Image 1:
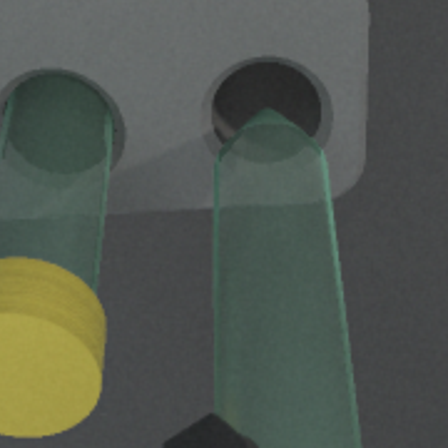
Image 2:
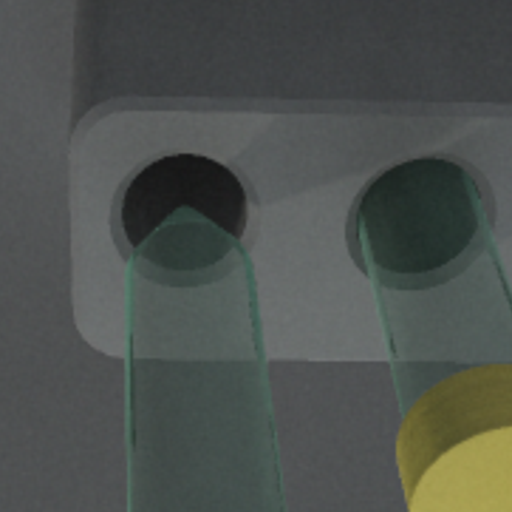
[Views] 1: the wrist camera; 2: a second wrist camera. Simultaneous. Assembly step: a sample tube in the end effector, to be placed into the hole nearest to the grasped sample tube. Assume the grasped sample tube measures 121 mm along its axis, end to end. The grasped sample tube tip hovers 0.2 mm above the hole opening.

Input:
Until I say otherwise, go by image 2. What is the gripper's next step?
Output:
It's lined up and straight, so guide it straight in.
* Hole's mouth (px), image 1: [266, 119]
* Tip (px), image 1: [267, 120]
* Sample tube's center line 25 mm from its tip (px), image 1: [272, 199]
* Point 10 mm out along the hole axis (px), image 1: [268, 149]
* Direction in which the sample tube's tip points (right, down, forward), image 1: [-0.03, -0.74, 0.67]
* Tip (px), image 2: [184, 220]
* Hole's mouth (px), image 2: [185, 220]
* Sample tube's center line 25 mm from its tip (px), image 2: [191, 309]
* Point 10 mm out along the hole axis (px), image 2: [187, 254]
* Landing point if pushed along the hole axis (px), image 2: [184, 220]
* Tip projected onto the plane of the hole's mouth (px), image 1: [267, 120]
